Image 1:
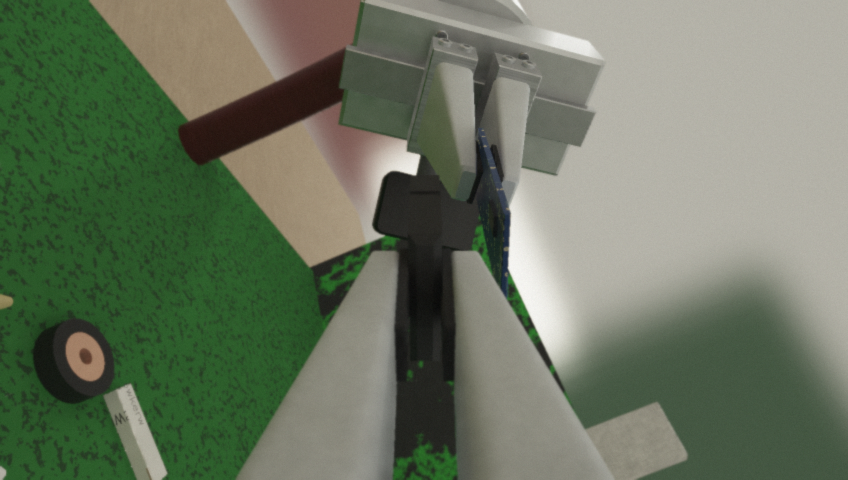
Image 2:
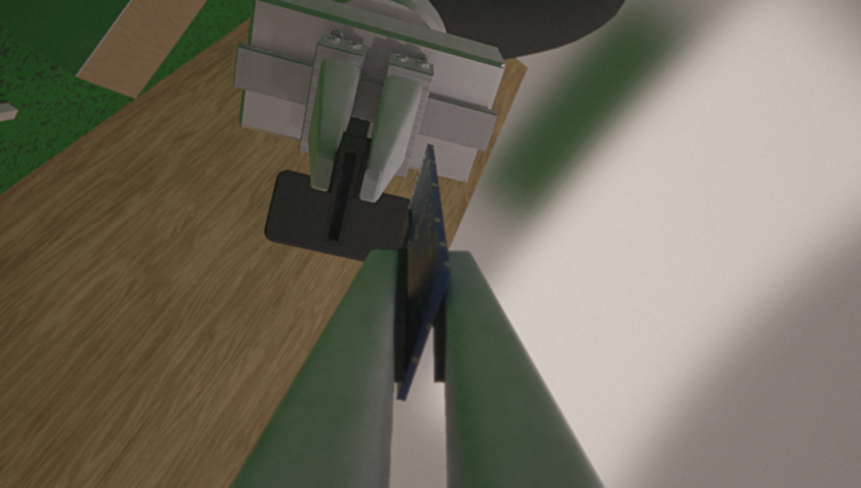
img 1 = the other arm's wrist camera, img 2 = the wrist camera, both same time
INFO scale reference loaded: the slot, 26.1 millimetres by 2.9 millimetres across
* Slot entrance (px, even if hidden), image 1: [425, 236]
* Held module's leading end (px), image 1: [505, 264]
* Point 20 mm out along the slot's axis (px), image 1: [425, 193]
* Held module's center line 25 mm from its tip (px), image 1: [493, 217]
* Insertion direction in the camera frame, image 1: [0.00, 0.52, -0.85]
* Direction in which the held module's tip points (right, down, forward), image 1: [0.00, 0.45, -0.89]
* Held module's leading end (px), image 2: [416, 189]
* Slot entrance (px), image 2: [341, 198]
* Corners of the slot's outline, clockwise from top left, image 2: [345, 151], [357, 154], [337, 241], [327, 239]
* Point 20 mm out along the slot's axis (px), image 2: [331, 236]
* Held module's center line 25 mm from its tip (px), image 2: [418, 230]
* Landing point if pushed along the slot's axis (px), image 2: [416, 186]
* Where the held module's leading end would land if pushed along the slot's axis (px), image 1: [506, 269]

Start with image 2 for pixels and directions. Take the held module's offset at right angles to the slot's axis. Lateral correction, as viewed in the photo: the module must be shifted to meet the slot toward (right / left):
Left

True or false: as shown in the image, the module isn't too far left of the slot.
True

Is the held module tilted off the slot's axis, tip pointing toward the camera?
No

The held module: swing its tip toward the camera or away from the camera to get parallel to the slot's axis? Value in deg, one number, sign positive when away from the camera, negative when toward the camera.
-5

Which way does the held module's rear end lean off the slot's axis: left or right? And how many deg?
0 degrees

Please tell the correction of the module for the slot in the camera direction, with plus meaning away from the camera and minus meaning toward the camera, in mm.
+6.7 mm

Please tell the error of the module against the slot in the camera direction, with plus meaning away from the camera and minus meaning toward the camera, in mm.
-6.7 mm

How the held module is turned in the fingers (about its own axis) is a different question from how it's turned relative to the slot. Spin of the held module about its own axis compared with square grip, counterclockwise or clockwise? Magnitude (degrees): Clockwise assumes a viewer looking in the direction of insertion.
16 degrees clockwise

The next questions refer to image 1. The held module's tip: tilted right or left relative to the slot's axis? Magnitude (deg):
1 degree right

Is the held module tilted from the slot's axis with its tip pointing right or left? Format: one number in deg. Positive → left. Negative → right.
-1
